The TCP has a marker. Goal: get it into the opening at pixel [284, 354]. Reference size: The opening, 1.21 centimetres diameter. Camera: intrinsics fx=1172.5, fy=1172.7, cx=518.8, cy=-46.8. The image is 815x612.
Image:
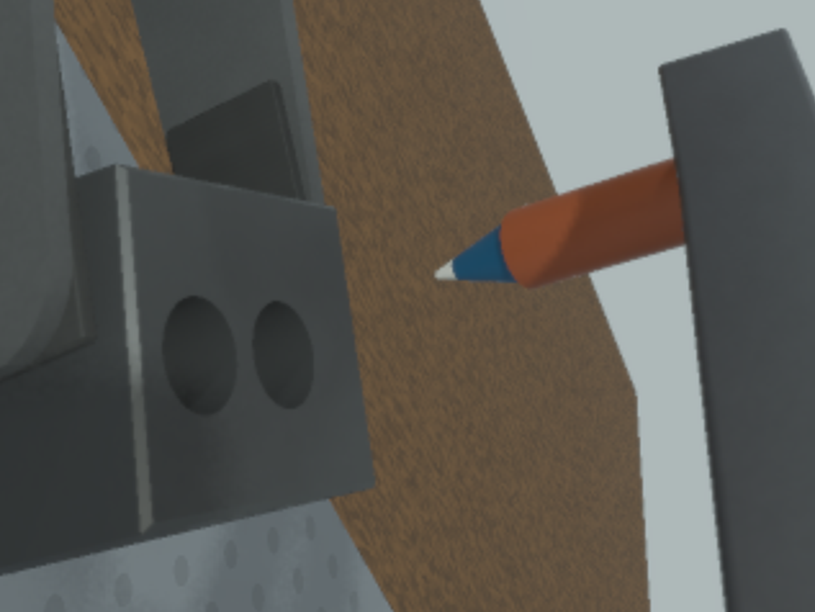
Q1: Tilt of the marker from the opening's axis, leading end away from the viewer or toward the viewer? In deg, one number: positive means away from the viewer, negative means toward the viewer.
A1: 9
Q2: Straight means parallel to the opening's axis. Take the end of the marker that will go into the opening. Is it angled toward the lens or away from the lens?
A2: Away from the lens
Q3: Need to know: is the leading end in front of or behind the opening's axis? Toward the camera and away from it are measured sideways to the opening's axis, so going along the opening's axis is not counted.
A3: Behind
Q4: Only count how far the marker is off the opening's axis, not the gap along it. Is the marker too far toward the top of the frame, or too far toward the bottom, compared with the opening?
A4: Too far toward the top
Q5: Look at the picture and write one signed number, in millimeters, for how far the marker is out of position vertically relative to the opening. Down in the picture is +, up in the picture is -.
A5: -4.2 mm
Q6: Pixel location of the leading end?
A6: (438, 275)
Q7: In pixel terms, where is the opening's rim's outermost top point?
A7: (273, 301)
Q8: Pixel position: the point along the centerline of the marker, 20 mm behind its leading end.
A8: (549, 241)
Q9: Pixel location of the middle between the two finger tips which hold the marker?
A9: (754, 147)
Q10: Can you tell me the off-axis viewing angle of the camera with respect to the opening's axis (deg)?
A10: 56
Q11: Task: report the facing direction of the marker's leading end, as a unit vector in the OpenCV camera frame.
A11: [-0.82, 0.36, 0.44]
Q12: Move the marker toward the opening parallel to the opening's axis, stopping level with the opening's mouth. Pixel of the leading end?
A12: (436, 275)
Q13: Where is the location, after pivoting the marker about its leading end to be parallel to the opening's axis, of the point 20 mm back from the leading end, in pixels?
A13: (558, 239)
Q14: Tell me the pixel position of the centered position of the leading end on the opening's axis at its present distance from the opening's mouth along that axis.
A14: (286, 353)
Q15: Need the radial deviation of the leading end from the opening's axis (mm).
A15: 43.6
